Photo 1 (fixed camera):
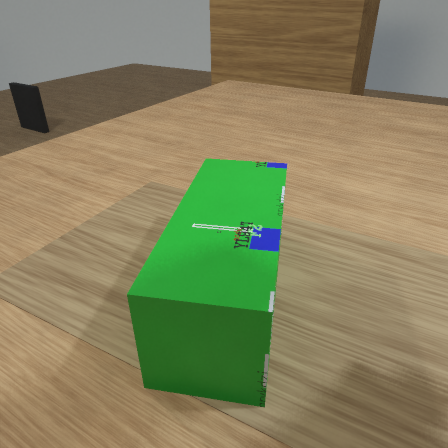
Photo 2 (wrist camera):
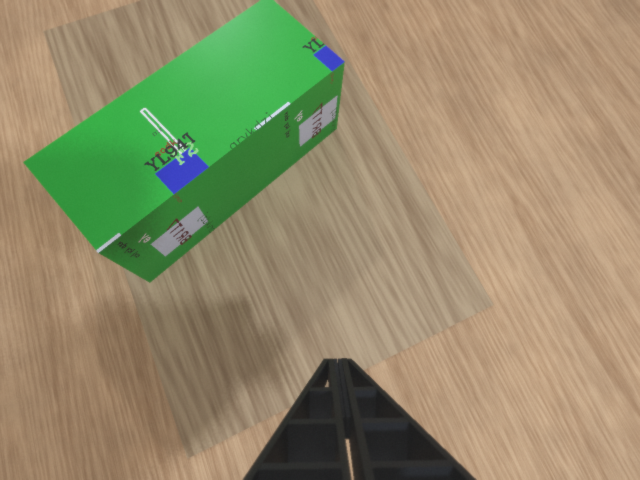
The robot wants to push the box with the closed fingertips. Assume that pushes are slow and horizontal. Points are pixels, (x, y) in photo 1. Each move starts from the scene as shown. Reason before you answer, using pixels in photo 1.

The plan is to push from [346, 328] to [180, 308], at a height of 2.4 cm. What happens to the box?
Center of mass: [228, 255]
Looking along the push, its line passes 4.6 cm left of the center of mass.
Pushing on the left turns it clockwise.
Answer: It slides, and turns clockwise by about 30° (seen from above).

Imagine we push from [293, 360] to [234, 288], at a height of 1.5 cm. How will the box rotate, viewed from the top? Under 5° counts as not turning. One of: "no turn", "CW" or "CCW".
Center of mass: [228, 255]
Looking along the push, its line passes 0.1 cm left of the center of mass.
The fingertip meets that side 52° from head-on, so it slides along it, and the force ends up left of the center of mass.
That turns it clockwise.
Answer: CW

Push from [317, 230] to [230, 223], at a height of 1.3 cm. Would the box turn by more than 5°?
Center of mass: [228, 255]
Looking along the push, its line passes 8.7 cm right of the center of mass.
Pushing on the right turns it counterclockwise.
Answer: Yes.

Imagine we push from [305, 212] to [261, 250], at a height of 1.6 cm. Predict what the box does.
Center of mass: [228, 255]
The line of the push goes through the center of mass.
The fingertip meets that side 63° from head-on, so it slides along it, and the force ends up right of the center of mass.
That turns it counterclockwise.
Answer: It slides, and turns counterclockwise by about 10° (seen from above).

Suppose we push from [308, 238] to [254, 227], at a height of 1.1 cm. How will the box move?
Center of mass: [228, 255]
Looking along the push, its line passes 8.7 cm right of the center of mass.
Pushing on the right turns it counterclockwise.
Answer: It slides, and turns counterclockwise by about 15° (seen from above).
